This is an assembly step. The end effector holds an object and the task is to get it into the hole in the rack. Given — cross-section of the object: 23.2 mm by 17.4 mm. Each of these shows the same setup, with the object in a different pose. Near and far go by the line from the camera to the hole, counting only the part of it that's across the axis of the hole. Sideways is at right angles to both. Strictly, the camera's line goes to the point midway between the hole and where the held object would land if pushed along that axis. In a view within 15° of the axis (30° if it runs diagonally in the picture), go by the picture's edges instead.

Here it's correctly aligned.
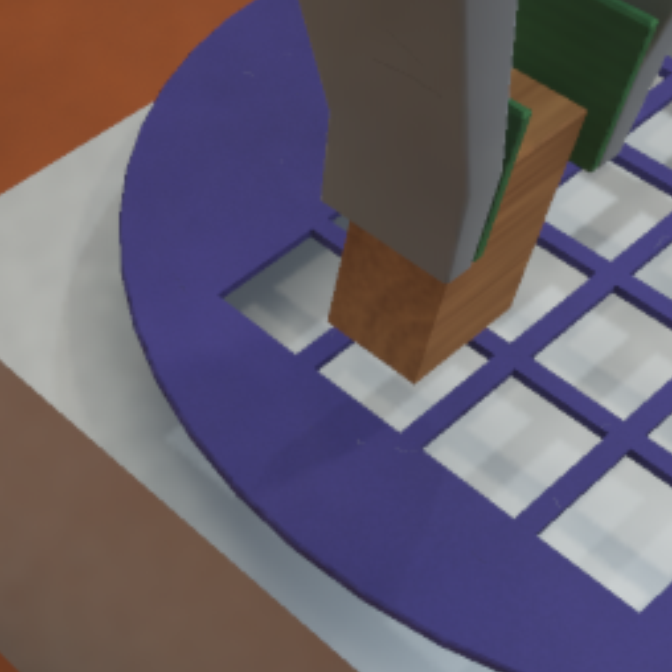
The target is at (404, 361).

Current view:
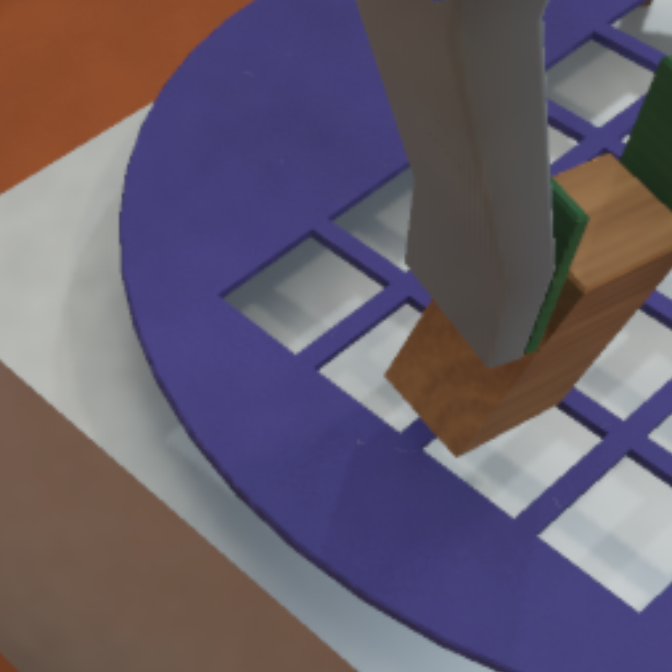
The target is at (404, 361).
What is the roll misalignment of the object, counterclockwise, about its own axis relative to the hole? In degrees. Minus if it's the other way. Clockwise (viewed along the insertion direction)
-8.1

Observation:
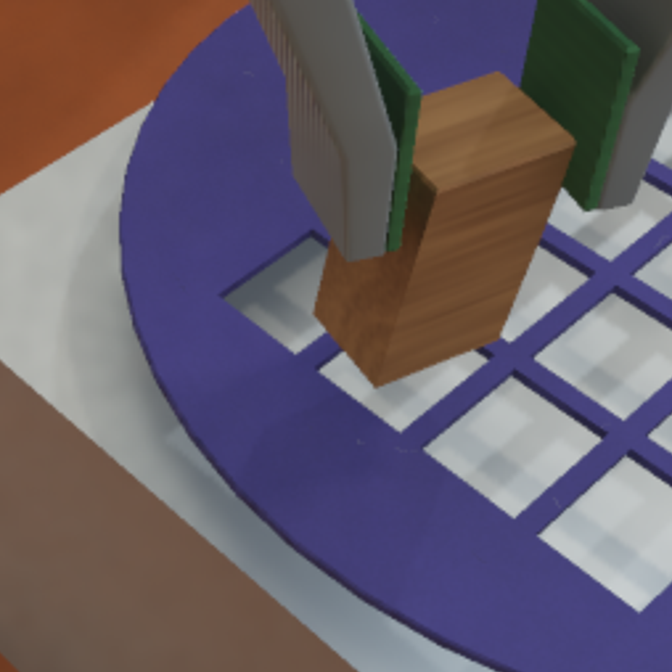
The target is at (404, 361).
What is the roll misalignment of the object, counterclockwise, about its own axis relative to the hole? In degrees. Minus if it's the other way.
-15.3
